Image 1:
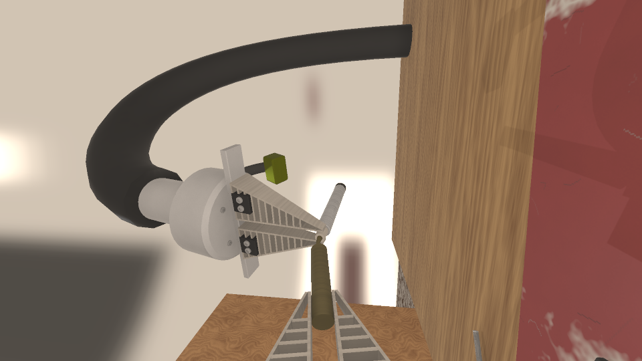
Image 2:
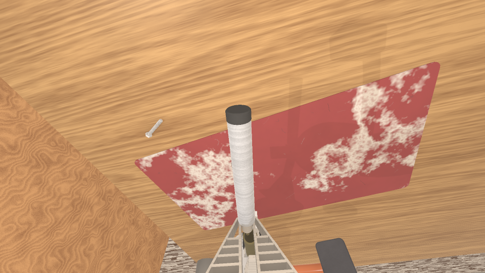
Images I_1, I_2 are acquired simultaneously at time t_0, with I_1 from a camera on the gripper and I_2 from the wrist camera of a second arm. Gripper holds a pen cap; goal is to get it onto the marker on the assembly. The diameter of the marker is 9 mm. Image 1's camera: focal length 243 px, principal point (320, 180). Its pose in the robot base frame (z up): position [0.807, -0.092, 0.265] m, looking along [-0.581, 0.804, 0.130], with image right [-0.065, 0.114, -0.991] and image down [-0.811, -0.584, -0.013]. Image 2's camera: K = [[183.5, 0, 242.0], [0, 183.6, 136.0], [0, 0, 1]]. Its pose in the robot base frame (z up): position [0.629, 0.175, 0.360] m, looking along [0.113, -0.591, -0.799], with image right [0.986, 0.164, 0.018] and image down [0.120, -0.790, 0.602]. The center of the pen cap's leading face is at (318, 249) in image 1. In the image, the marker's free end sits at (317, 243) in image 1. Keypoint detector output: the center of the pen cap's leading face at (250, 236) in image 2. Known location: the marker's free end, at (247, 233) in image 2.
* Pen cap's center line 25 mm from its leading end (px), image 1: (320, 275)
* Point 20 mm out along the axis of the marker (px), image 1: (310, 261)
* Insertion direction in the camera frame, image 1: [0.24, -0.39, 0.89]
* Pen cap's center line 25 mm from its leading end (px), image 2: (250, 243)
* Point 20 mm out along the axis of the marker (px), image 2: (248, 247)
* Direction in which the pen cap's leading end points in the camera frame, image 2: [-0.06, -0.68, -0.73]
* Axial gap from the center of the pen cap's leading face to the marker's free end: 9.2 mm
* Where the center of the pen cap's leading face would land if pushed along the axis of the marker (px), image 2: (249, 229)
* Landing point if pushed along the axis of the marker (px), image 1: (321, 242)
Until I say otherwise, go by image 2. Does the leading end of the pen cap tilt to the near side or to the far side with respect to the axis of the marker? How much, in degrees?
16.6° to the near side
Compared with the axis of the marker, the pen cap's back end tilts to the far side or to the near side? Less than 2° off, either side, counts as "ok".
Far side
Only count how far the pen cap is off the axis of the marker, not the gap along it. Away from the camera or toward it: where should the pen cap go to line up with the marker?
Toward it
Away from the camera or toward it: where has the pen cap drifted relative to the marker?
Away from it
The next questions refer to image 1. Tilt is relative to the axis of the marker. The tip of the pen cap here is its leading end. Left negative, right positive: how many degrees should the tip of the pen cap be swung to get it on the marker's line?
15.5°
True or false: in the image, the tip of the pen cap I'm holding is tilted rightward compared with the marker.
False
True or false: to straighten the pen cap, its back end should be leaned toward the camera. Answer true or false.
false
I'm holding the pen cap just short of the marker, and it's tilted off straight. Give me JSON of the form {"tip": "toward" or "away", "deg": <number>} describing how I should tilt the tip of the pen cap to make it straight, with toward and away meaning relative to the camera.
{"tip": "toward", "deg": 6.1}
